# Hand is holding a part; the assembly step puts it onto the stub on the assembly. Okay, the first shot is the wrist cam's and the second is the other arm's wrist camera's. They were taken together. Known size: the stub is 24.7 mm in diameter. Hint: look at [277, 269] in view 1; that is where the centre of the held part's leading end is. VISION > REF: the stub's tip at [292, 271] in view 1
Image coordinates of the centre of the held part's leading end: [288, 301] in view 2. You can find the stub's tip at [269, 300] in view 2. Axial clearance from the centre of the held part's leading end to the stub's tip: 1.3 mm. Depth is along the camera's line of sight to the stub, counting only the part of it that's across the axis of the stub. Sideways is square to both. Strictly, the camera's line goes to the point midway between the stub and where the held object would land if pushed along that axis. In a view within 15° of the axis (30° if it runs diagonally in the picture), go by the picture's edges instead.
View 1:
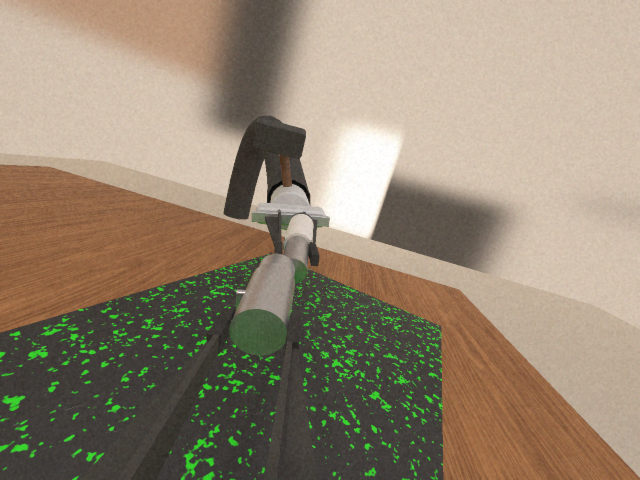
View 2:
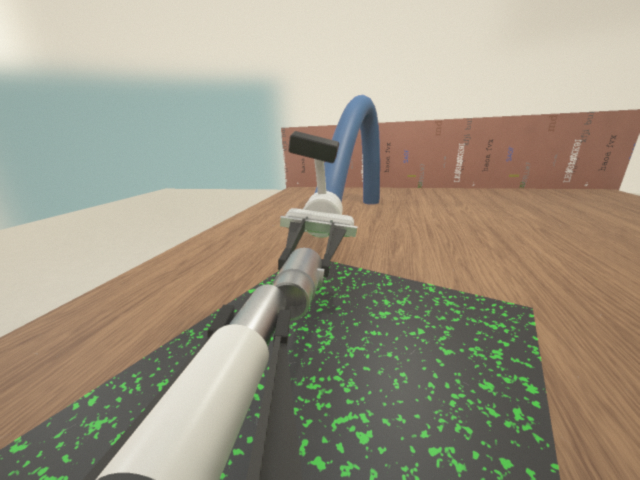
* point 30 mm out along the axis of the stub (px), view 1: [289, 290]
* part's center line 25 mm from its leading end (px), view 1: [272, 284]
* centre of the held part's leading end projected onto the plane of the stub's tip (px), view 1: [277, 268]
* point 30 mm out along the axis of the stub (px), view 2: [279, 283]
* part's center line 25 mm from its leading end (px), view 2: [294, 287]
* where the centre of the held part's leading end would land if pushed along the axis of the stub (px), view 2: [287, 302]
